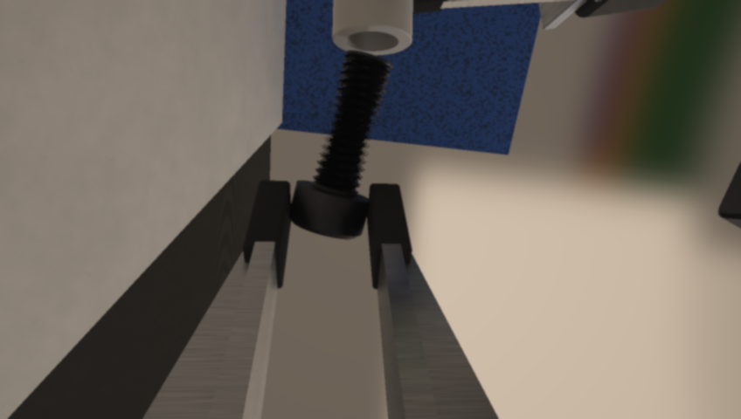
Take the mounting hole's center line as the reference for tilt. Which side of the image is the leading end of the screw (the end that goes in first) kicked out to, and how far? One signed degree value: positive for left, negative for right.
-14.1°

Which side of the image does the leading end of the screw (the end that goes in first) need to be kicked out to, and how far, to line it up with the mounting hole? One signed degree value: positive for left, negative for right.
14.1°

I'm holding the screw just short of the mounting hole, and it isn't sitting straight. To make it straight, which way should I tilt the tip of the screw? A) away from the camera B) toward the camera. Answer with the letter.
A

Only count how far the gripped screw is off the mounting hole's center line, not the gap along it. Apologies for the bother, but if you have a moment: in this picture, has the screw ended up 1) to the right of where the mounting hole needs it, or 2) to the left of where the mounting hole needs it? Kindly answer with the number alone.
2

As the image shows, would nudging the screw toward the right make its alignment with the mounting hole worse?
No

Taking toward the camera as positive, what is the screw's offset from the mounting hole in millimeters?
5.4 mm
